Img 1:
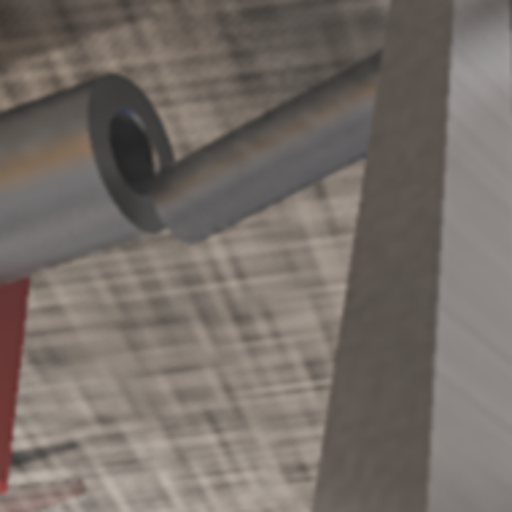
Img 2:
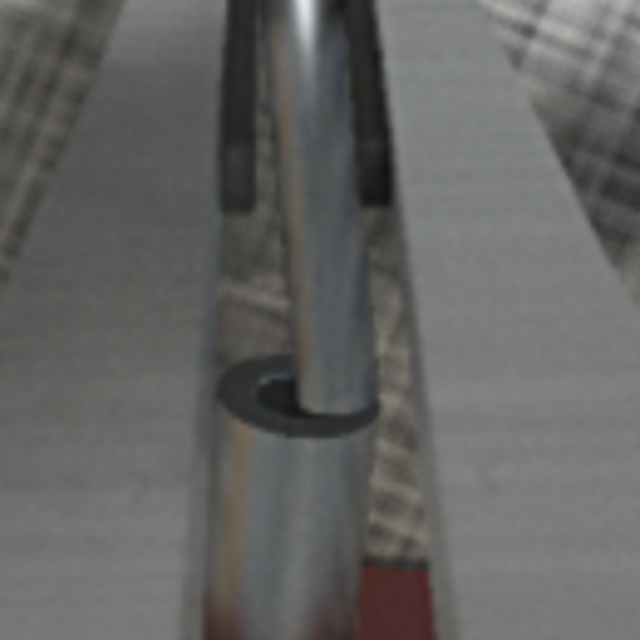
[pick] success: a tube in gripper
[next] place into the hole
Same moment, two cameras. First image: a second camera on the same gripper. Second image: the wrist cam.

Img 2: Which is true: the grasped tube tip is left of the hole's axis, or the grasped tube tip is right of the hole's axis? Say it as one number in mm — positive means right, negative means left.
+3.2

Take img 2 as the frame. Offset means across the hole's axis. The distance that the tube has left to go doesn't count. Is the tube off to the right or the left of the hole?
It's off to the right.

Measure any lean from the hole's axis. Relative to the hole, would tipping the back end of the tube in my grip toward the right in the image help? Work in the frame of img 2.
Yes

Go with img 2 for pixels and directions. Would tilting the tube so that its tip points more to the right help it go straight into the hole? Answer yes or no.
no

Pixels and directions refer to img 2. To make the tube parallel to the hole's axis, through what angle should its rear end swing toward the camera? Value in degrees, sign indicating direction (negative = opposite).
0

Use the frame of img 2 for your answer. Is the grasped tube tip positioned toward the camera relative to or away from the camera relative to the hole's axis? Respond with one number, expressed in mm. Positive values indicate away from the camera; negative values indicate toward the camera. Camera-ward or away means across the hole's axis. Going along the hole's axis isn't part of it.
-4.2
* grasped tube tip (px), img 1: (181, 205)
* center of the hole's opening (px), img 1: (134, 152)
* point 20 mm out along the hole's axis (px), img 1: (356, 75)
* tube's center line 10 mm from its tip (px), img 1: (278, 154)
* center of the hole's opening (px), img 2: (298, 395)
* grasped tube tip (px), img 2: (338, 393)
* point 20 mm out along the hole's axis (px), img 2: (323, 160)
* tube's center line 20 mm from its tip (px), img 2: (315, 150)
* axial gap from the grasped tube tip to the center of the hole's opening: 2.8 mm
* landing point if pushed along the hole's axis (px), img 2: (334, 426)
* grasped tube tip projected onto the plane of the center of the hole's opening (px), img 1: (150, 215)

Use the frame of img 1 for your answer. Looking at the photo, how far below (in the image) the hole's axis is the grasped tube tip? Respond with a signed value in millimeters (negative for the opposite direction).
+5.2

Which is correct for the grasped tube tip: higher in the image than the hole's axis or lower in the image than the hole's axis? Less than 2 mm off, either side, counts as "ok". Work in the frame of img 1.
lower
